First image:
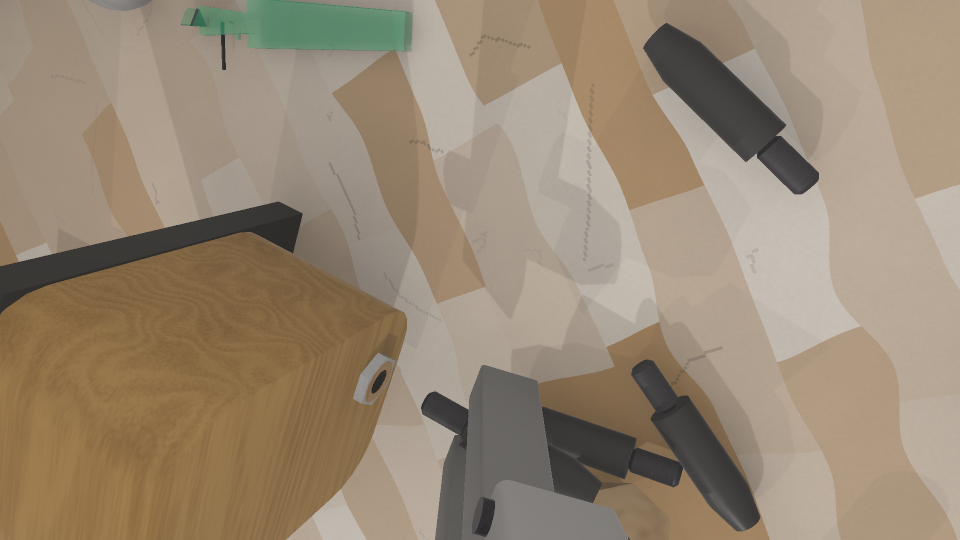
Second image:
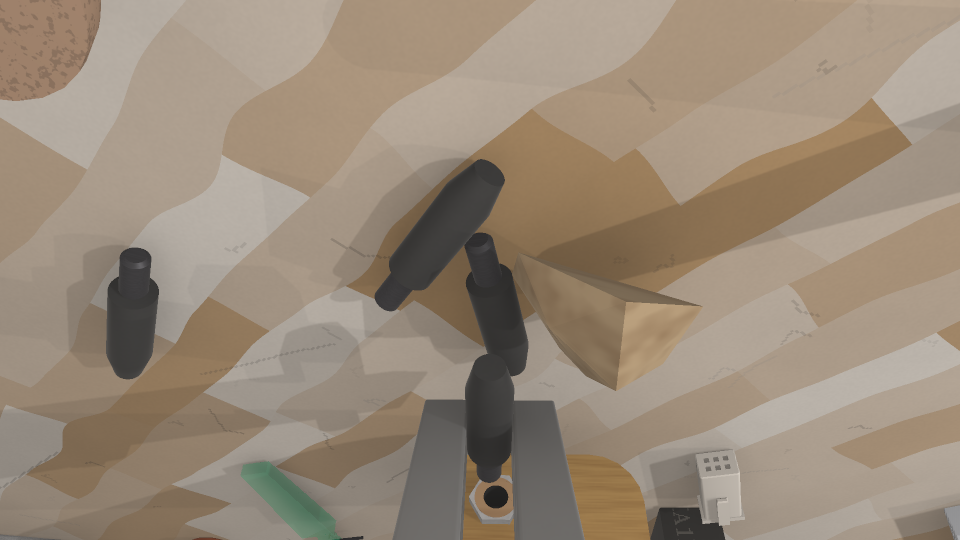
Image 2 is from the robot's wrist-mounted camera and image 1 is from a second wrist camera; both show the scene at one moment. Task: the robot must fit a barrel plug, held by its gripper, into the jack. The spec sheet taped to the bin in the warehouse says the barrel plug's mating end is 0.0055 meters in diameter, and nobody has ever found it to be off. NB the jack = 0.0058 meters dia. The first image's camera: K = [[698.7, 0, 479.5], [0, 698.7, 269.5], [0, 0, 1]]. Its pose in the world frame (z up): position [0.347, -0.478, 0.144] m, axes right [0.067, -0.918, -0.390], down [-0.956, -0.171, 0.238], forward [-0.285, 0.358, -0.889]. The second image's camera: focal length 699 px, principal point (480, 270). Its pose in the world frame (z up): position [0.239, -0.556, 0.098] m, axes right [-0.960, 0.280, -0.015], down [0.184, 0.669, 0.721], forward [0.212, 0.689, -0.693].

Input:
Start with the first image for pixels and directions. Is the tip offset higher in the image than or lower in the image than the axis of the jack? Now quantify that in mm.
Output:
1.3 mm higher

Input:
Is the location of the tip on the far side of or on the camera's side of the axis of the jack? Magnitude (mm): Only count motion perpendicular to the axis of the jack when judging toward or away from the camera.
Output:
1.0 mm to the camera's side

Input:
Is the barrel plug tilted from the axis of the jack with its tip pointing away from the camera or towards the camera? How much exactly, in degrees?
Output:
0°
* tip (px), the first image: (425, 401)
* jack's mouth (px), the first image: (379, 381)
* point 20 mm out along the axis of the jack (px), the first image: (458, 426)
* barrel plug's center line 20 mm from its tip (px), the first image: (508, 447)
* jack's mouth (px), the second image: (495, 496)
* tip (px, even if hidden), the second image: (489, 473)
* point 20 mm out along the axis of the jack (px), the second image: (496, 453)
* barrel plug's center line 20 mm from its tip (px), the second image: (489, 424)
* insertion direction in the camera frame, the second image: [0.01, 0.69, 0.72]
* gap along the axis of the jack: 11.5 mm
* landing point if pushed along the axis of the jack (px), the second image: (488, 496)
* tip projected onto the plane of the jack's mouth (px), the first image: (380, 375)
